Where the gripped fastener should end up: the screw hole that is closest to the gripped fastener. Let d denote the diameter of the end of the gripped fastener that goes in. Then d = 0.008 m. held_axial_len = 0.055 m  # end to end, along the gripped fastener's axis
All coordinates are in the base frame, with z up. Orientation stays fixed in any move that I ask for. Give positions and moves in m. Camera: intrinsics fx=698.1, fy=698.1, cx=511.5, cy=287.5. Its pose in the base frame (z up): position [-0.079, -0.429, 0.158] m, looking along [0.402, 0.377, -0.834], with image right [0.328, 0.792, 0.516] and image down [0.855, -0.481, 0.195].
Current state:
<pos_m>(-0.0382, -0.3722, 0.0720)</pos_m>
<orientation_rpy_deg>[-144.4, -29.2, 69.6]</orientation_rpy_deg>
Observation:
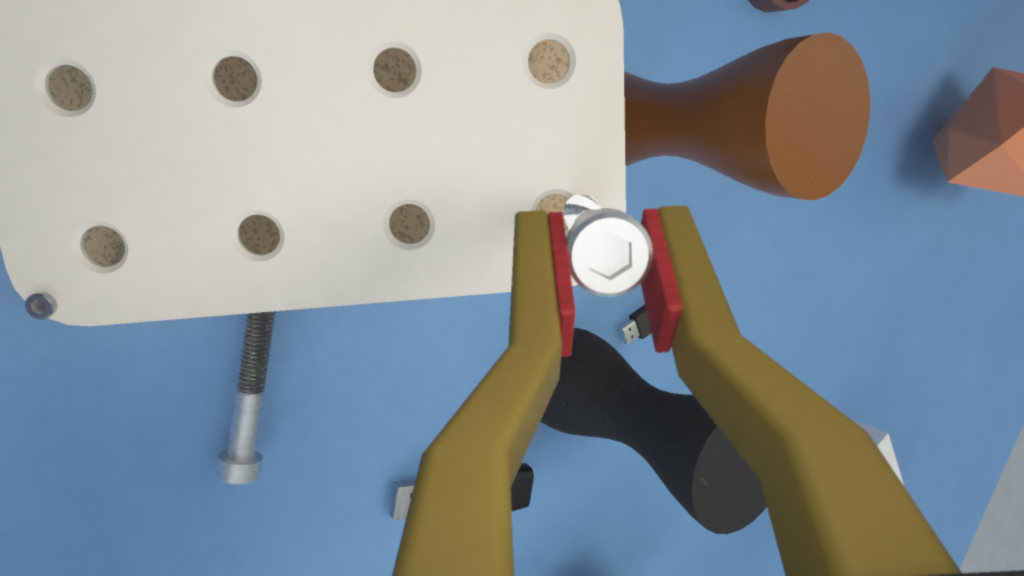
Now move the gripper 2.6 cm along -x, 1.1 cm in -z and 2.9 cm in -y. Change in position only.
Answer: (-0.0260, -0.0290, -0.0110)
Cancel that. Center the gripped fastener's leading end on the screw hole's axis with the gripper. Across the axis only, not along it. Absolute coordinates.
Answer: (-0.0396, -0.3770, 0.0696)
